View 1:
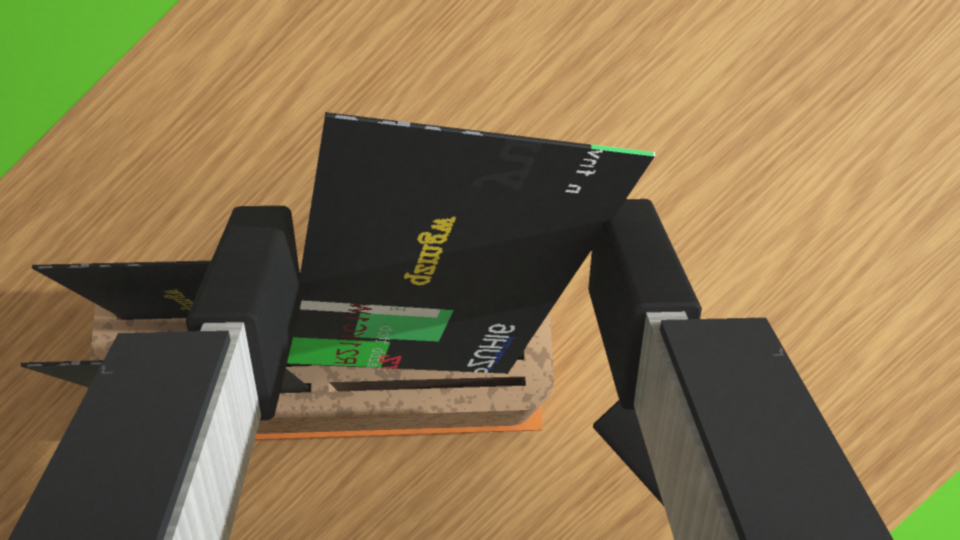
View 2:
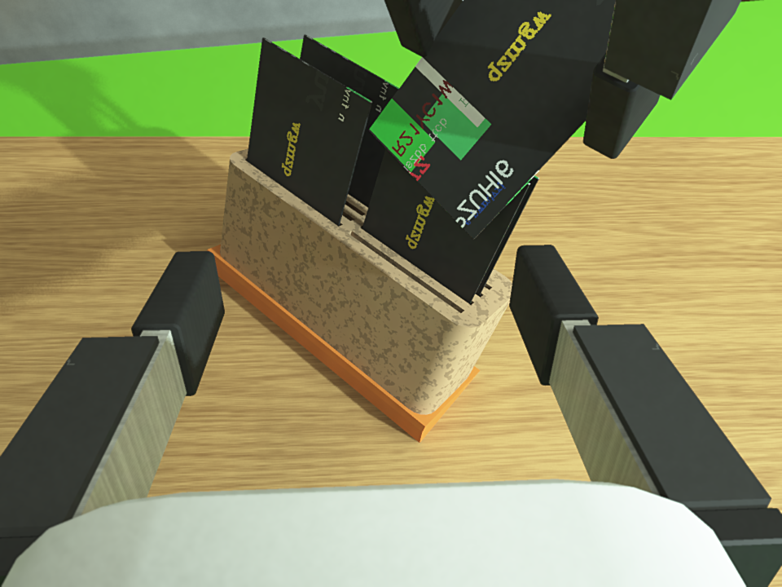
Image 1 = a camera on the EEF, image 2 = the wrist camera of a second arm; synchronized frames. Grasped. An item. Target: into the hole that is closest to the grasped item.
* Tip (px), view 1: [400, 367]
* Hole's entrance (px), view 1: [427, 384]
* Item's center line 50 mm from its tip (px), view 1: [447, 257]
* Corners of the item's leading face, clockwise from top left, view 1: [292, 361], [502, 370], [502, 373], [292, 364]
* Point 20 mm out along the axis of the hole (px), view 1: [425, 373]
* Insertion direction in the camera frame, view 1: [-0.03, 0.27, 0.96]
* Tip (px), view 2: [419, 183]
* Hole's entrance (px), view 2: [403, 270]
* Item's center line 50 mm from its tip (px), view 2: [522, 59]
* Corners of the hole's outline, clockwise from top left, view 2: [347, 232], [351, 230], [464, 310], [461, 313]
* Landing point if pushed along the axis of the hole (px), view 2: [391, 262]
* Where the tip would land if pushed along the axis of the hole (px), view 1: [408, 387]
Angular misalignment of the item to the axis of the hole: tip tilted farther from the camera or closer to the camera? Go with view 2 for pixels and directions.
Closer
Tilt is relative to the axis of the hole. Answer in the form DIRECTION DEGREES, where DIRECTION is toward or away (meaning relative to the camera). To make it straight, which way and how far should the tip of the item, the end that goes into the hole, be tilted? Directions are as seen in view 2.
away 9
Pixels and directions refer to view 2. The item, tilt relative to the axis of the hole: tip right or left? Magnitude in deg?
Left, 19°
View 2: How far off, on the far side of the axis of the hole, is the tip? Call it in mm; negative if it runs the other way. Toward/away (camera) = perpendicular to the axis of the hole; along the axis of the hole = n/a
1.7
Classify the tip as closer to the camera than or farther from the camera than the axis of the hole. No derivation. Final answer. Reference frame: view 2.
Farther
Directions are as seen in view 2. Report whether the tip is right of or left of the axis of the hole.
Left
